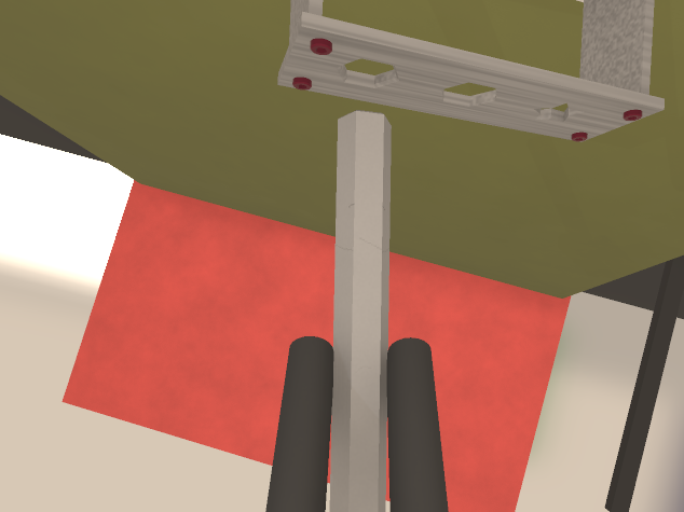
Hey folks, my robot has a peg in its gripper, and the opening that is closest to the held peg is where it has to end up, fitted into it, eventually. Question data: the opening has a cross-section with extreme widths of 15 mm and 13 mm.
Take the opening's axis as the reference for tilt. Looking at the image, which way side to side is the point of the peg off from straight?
Left
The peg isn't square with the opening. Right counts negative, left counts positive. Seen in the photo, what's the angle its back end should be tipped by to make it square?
2°
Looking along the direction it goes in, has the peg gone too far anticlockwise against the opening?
Yes
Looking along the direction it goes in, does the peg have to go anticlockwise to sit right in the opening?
No
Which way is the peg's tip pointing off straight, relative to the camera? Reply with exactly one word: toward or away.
away
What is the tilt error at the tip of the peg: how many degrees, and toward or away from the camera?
5° away from the camera
